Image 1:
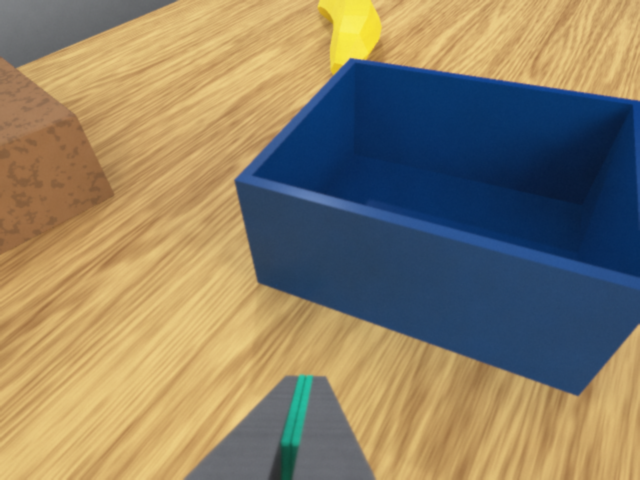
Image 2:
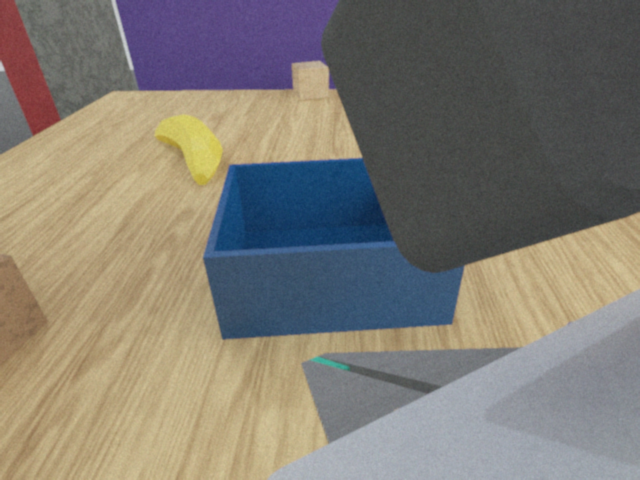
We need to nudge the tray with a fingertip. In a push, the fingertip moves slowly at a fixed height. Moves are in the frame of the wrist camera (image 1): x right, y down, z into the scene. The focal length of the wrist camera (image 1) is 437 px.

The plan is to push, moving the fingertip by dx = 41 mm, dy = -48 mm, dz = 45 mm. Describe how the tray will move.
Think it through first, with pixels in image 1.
The push goes from (306, 393) to (425, 216).
In image 1, it goes mostly up.
The center of mass is at (440, 208). Projected to the push's height, it's at (444, 190).
The push's line passes through the center of mass.
Pushing up, through the center of mass, slides it with almost no turn.
Answer: It slides along with almost no turn.

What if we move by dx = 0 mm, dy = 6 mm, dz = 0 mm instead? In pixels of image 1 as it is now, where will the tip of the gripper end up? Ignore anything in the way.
(306, 416)
